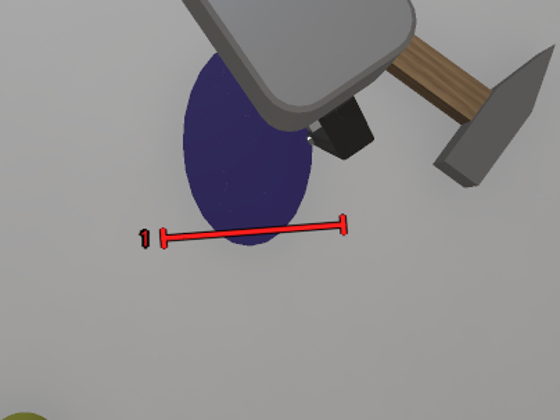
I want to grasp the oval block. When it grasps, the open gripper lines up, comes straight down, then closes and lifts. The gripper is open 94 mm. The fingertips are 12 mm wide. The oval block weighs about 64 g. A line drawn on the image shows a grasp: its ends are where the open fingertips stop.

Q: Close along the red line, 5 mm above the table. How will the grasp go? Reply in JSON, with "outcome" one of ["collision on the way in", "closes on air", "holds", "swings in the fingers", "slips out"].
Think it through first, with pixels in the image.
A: Open fingertips: [163, 238] and [343, 224]
Way in: clear.
The fingers overlap it by 7 mm from their tips.
They meet a corner or a slope.
That's too steep for friction to hold.
Answer: {"outcome": "slips out"}
